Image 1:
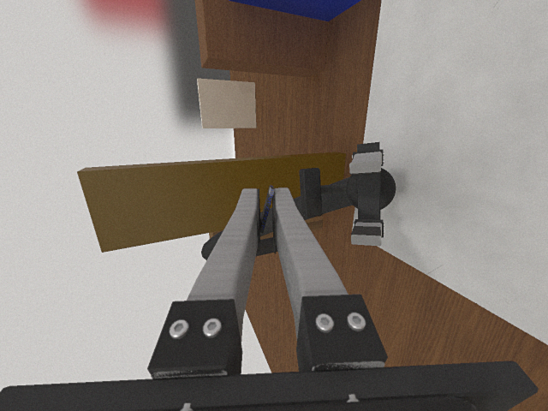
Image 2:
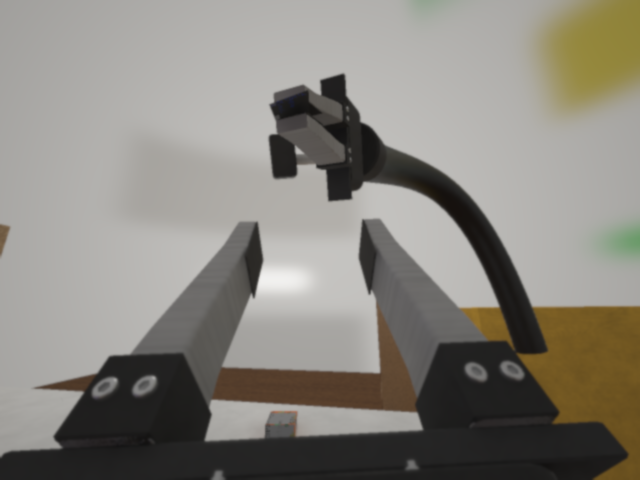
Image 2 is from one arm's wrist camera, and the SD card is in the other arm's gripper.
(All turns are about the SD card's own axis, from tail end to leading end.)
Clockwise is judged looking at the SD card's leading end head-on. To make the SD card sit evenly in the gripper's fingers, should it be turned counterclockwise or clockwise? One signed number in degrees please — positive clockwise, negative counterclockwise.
16
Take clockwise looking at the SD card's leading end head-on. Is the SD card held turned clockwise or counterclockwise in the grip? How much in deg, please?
counterclockwise, 16°
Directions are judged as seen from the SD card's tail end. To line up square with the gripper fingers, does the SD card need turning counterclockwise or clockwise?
counterclockwise
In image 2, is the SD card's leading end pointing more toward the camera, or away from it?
toward
